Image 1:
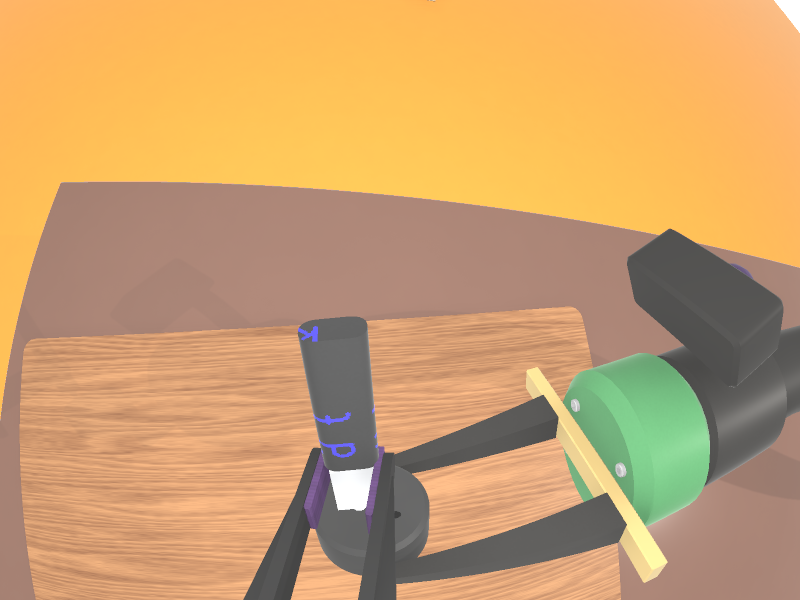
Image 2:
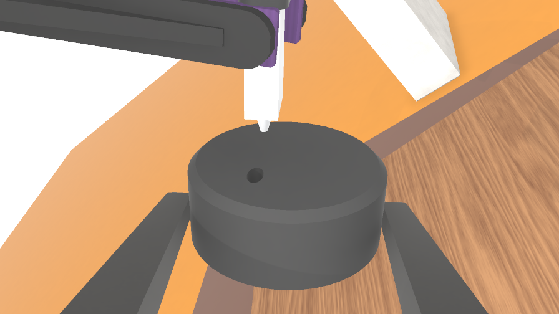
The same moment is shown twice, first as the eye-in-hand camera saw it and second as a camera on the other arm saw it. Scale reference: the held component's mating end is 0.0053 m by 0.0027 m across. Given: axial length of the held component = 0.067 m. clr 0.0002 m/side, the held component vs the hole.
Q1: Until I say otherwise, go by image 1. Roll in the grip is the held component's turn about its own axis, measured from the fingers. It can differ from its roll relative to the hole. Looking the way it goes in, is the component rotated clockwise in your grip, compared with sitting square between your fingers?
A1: No
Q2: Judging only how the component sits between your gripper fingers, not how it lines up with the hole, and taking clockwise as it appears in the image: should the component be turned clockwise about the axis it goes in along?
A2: Yes
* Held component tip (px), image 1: x=359, y=508
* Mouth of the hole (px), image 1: x=392, y=514
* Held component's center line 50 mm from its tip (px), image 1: x=340, y=388
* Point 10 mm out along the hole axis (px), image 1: x=391, y=497
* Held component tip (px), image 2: x=264, y=128
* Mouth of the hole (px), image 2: x=255, y=175
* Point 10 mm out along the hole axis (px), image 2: x=255, y=126
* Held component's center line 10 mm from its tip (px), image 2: x=264, y=80
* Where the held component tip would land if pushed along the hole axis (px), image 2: x=263, y=151
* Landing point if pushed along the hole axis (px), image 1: x=361, y=516
